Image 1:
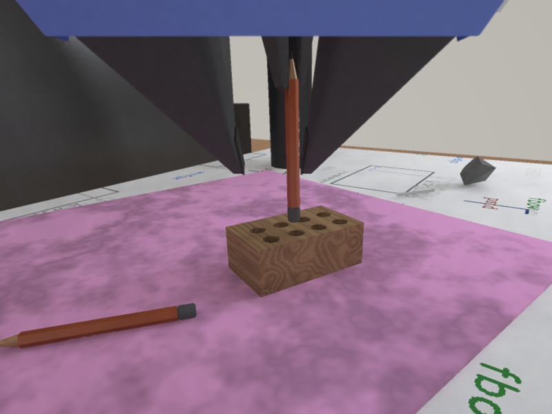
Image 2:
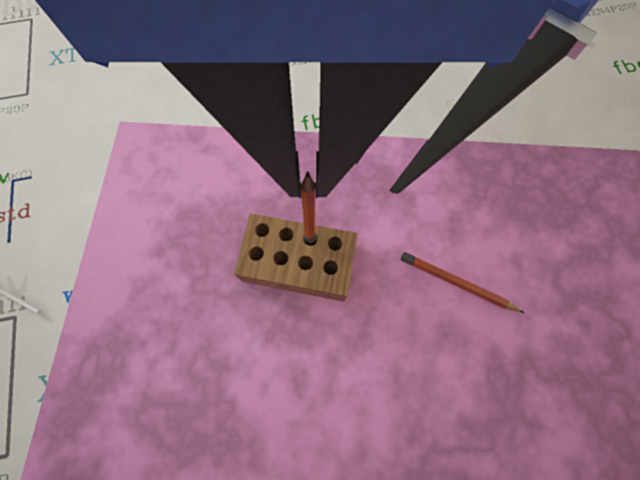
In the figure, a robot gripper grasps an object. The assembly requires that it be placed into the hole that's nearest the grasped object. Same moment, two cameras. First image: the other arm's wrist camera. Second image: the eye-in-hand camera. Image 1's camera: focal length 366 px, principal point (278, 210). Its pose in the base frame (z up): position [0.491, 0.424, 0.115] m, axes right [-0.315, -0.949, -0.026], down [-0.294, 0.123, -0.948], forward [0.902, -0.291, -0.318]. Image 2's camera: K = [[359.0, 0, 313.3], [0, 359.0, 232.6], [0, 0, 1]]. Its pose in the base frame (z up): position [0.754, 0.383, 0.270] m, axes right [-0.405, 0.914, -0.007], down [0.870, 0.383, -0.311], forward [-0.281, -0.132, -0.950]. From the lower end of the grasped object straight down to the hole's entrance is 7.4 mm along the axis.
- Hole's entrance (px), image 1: (295, 232)
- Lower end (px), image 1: (293, 220)
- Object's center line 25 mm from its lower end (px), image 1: (293, 181)
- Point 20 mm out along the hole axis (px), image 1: (295, 201)
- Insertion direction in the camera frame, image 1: [0.03, 0.95, 0.32]
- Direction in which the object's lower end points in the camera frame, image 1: [0.03, 0.95, 0.32]
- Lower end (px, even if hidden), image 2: (310, 237)
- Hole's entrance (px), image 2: (310, 239)
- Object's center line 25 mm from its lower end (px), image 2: (309, 225)
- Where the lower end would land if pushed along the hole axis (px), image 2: (310, 240)
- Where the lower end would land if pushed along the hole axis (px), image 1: (294, 232)

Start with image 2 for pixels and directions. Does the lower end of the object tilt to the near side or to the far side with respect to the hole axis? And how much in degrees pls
0°

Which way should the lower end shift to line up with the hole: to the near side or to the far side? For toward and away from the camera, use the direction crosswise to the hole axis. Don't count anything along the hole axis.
Far side

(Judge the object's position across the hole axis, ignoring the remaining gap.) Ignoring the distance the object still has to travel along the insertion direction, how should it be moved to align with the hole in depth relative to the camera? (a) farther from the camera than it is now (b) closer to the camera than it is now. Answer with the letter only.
a
